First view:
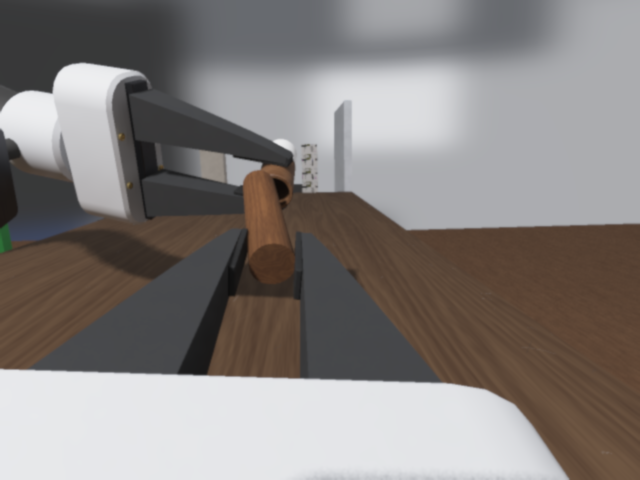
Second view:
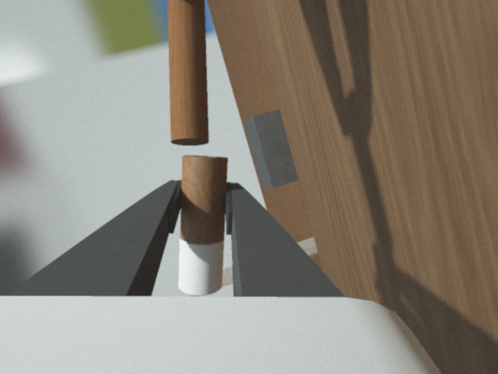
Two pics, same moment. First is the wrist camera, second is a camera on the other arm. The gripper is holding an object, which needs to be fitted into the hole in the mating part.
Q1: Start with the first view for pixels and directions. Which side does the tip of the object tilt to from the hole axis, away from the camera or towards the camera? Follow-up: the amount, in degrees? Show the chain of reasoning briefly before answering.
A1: If it were straight, the object would be seen about 25° from end-on
It's seen about 20° from end-on
Its rear end leans 25 - 20 = 5° towards the camera, so its tip points away from the camera
Answer: Away, 5 deg
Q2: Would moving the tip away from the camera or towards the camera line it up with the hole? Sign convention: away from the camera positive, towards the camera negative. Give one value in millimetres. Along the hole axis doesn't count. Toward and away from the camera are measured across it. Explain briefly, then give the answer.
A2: The first view: tip at (258, 185), hole at (273, 192)
The second view: tip at (190, 142), hole at (205, 156)
Let g be the gap along the axis, d the offset away from the first view's camera, and s the offset to the right in the first view
s ≈ -9.6 mm
In the first view it looks -2.5 mm out along the axis: 0.43 g + 0.9 d + 0.04 s = -2.5
In the second view it looks 6.5 mm out along the axis: 1.0 g - 0.01 d + 0.02 s = 6.5
Solving: g = 6.6 mm, d = -5.5 mm
Answer: 5.5
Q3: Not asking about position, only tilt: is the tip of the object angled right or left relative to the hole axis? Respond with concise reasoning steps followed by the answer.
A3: Tip at (258, 185)
50 mm back along its center line: (265, 221)
If it were straight, that would be at (246, 227)
The difference has a component of 16.8 px right
At about 2.11 px/mm, that's 16.8 / 2.11 = 8.0 mm
Its rear end leans asin(8.0 / 50) = 9° that way, so its tip points left
Answer: Left
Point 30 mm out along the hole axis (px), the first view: (268, 215)
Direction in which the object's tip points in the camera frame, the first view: [-0.19, -0.46, 0.87]
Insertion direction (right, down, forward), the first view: [-0.01, -0.52, 0.85]
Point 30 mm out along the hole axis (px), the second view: (207, 97)
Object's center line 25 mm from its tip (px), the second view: (188, 92)
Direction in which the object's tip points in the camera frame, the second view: [0.04, 1.00, -0.06]
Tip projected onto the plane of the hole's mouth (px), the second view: (189, 156)
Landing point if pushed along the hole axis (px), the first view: (260, 180)
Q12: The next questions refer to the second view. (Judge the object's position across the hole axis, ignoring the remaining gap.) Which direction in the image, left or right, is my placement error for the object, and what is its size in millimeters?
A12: Left, 7.9 mm
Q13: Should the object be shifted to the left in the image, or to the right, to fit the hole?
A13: It should be shifted to the right.
